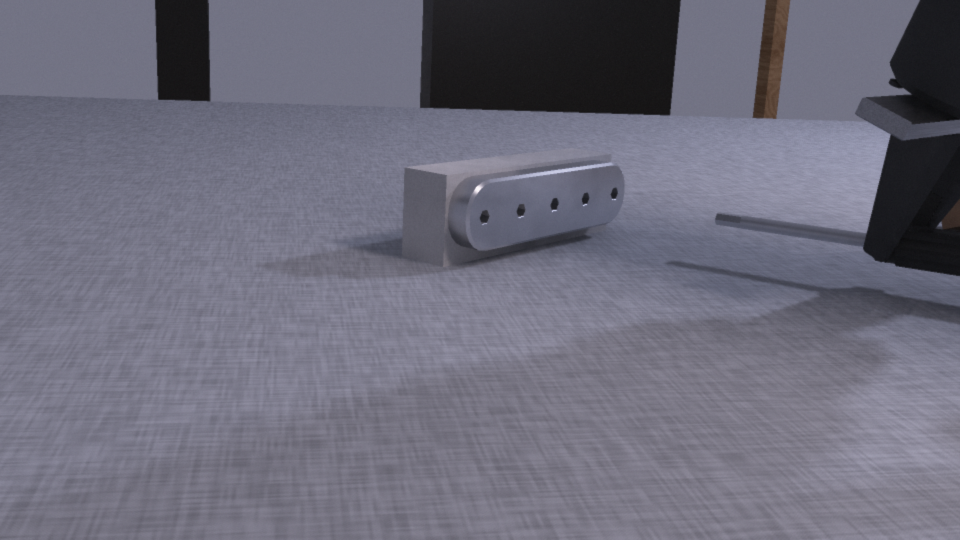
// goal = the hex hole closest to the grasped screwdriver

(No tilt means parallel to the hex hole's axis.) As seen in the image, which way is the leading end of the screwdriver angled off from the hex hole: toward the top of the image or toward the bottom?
bottom
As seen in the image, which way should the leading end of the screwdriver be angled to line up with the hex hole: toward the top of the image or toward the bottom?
top
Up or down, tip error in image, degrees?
Down 2°
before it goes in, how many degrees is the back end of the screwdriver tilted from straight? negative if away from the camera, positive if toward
-7°
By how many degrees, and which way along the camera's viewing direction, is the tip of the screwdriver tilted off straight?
7° toward the camera
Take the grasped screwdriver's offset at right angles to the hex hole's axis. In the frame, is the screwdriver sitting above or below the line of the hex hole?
Below
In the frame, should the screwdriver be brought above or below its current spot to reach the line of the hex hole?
Above
